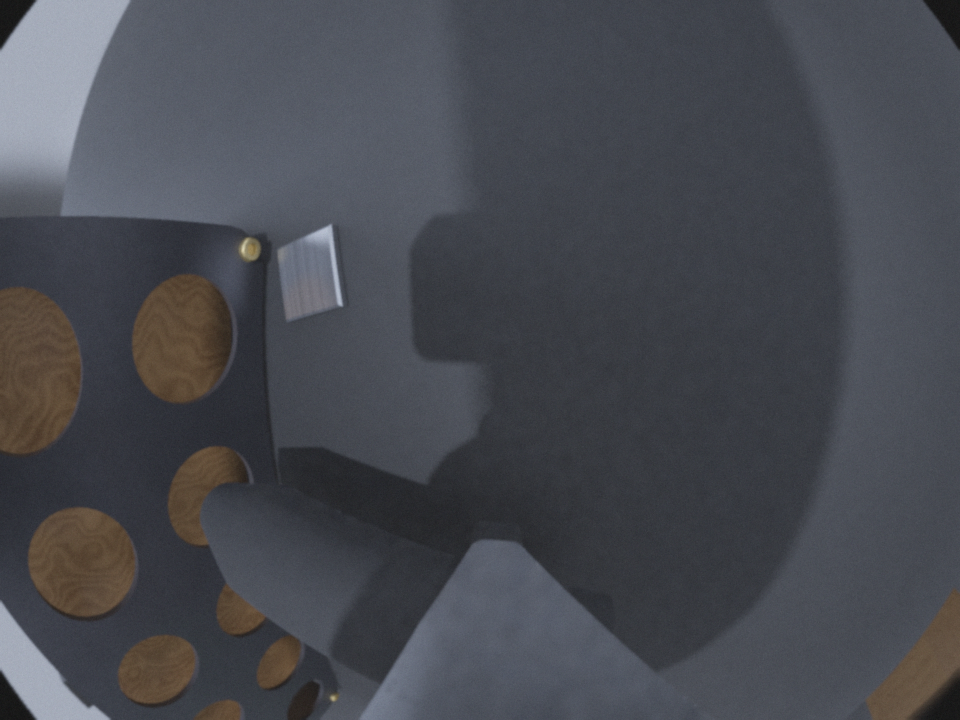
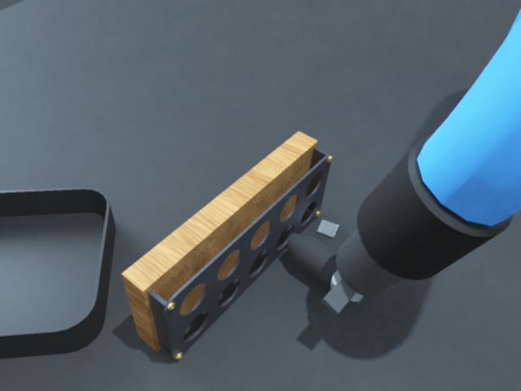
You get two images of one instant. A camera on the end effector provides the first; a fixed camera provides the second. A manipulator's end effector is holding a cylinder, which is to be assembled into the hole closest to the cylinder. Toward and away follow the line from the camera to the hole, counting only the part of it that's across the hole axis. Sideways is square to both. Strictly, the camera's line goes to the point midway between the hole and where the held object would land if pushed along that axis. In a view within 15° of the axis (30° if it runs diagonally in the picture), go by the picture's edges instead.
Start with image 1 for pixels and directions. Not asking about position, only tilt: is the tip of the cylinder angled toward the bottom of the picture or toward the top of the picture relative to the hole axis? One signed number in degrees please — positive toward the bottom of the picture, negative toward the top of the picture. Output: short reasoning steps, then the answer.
Tip at (225,511)
50 mm back along its center line: (401,614)
If it were straight, that would be at (401,608)
The difference has a component of 5.2 px toward the bottom of the picture
At about 5.13 px/mm, that's 5.2 / 5.13 = 1.0 mm
Its rear end leans asin(1.0 / 50) = 1° that way, so its tip points toward the top of the picture
So: -1
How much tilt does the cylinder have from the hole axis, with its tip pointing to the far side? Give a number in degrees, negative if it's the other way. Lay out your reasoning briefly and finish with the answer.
If it were straight, the cylinder would be seen about 43° from end-on
It's seen about 44° from end-on
Its rear end leans 44 - 43 = 1° to the far side, so its tip points to the near side
So: -1
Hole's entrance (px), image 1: (214,499)
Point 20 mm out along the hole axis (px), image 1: (261,532)
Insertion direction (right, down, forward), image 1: [-0.95, -0.15, 0.28]
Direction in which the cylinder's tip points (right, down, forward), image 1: [-0.95, -0.18, 0.27]
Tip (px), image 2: (290,240)
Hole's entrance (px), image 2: (285,237)
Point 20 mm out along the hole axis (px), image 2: (302,248)
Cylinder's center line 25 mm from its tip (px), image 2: (312,254)
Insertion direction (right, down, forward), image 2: [-0.78, -0.47, 0.40]
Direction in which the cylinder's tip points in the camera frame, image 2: [-0.76, -0.50, 0.42]
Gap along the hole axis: 6.7 mm
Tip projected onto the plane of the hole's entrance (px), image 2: (285,236)
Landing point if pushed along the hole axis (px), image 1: (211,500)
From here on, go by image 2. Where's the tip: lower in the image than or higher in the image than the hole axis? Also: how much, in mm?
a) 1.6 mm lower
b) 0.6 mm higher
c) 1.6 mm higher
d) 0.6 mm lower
b
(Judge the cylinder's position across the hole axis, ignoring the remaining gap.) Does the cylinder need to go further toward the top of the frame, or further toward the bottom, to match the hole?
Further toward the bottom
